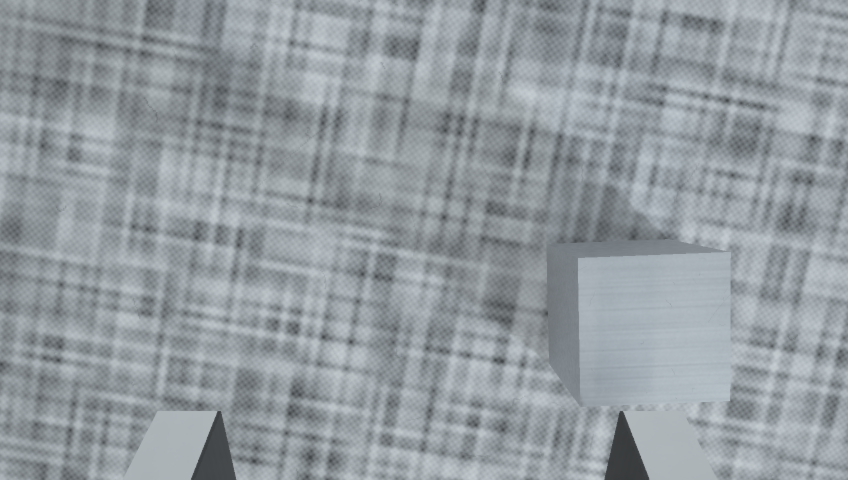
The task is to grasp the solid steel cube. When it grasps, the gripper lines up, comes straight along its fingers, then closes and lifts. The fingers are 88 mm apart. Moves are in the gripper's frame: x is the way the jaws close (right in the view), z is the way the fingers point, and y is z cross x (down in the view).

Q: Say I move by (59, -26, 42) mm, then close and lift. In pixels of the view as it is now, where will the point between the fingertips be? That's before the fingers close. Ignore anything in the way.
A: (639, 257)

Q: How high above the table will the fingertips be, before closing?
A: 27 mm

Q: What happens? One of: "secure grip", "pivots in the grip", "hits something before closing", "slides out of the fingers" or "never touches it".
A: secure grip
